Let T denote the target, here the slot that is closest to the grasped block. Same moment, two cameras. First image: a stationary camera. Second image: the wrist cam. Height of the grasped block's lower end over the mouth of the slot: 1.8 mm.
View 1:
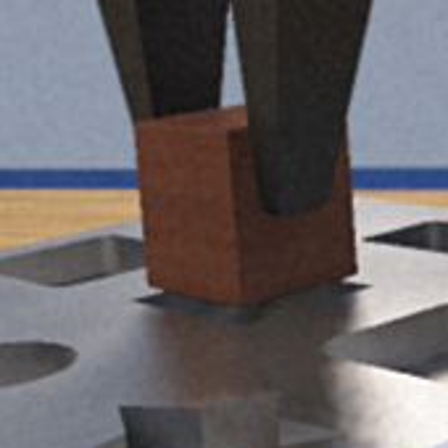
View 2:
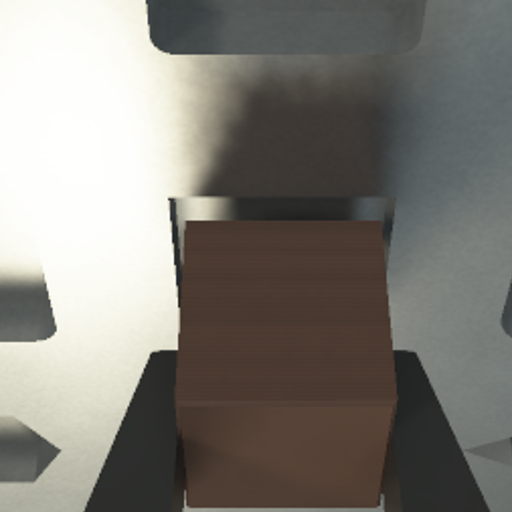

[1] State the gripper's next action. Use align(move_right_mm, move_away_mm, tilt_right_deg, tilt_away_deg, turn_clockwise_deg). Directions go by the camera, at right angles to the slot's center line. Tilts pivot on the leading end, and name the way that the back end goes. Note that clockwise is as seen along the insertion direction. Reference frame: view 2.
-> align(-0.1, 0.3, 0, 0, 0)
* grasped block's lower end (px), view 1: (252, 282)
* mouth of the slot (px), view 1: (251, 293)
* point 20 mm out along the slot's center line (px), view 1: (241, 170)
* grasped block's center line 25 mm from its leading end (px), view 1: (239, 128)
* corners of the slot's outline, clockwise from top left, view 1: (129, 300), (262, 265), (375, 286), (238, 326)
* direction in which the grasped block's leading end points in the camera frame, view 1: [0.08, 0.99, 0.11]
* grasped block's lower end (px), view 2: (281, 278)
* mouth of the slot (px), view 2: (281, 270)
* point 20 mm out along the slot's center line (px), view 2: (282, 397)
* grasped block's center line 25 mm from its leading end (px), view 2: (284, 444)
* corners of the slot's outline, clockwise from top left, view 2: (168, 197), (396, 197), (378, 332), (180, 332)
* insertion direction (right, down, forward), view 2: [0.00, -0.77, 0.64]
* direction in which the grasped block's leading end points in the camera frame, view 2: [0.00, -0.77, 0.64]
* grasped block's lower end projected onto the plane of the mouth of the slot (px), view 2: (281, 268)
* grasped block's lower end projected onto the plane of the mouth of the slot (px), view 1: (253, 293)
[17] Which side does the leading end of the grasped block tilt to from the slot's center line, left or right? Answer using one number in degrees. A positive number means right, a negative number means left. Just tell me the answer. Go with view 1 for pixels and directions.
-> 0
